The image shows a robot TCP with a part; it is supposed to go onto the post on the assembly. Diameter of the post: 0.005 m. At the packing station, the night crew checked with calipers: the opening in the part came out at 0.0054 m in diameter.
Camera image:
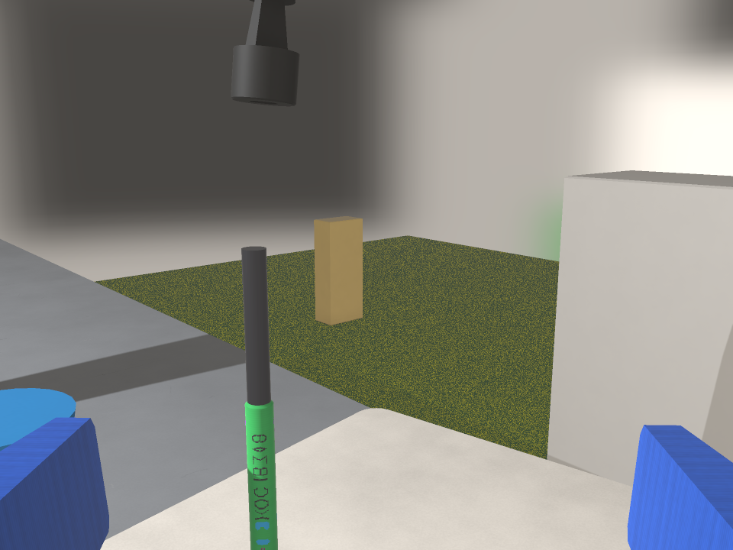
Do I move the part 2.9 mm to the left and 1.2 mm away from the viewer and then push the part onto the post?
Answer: No. Tilt the part's rear end 5° to the left and 3° toward the viewer, pivoting on its leading end. Then make that move, and guide it straight on.
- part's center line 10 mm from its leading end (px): [267, 48]
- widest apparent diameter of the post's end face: 25 px
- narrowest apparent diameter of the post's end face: 4 px
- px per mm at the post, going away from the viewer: 0.9
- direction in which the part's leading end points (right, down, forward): [-0.09, 0.98, 0.15]
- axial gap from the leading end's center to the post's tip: 28.7 mm
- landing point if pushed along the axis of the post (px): [268, 249]
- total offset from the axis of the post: 3.1 mm
